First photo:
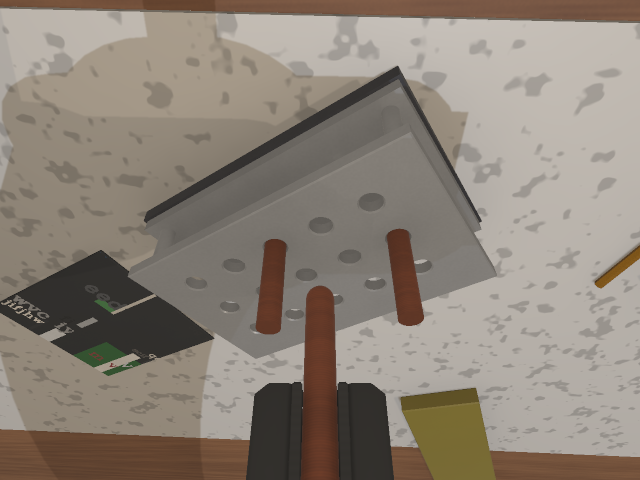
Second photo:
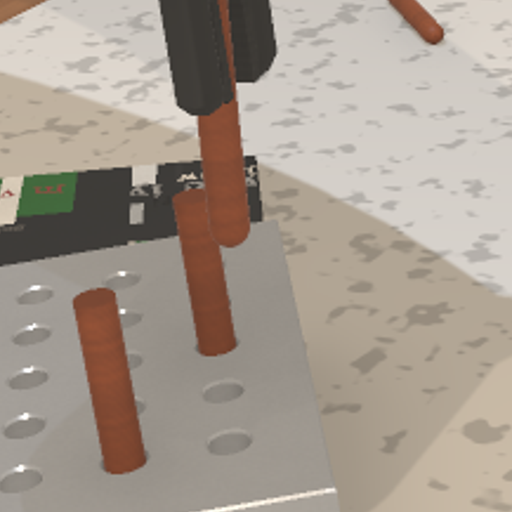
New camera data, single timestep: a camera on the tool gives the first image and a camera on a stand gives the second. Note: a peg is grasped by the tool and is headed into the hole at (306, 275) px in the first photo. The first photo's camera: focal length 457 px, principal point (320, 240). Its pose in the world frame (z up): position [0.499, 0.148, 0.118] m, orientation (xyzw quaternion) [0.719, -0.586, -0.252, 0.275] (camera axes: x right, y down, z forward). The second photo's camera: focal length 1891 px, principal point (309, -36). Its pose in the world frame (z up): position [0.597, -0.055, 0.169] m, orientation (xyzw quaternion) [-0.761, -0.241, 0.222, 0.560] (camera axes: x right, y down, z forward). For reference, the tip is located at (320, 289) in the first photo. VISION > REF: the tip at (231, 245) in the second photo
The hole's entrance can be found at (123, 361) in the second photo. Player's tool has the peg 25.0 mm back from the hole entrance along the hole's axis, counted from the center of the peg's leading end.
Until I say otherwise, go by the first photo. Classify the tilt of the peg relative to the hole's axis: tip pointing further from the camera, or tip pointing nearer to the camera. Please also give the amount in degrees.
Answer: 4 degrees further
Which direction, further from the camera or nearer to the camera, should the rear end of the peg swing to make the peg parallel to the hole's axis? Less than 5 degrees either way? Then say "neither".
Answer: neither
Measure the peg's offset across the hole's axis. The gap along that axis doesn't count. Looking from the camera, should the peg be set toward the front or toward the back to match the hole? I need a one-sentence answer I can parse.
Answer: It should be set toward the back.
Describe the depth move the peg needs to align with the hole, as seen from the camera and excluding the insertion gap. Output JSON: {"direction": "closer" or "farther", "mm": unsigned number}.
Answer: {"direction": "farther", "mm": 27.1}
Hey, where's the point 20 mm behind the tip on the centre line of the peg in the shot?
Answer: (320, 370)
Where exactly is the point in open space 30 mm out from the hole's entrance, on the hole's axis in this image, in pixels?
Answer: (303, 367)
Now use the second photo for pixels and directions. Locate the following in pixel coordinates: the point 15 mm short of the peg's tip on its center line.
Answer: (221, 152)
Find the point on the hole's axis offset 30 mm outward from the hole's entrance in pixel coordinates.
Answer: (91, 190)
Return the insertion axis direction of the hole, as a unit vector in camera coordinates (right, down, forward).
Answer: [0.14, 0.95, 0.28]
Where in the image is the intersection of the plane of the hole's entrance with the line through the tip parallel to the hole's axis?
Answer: (256, 394)
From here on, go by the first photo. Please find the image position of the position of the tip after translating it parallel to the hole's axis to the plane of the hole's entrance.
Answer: (320, 210)
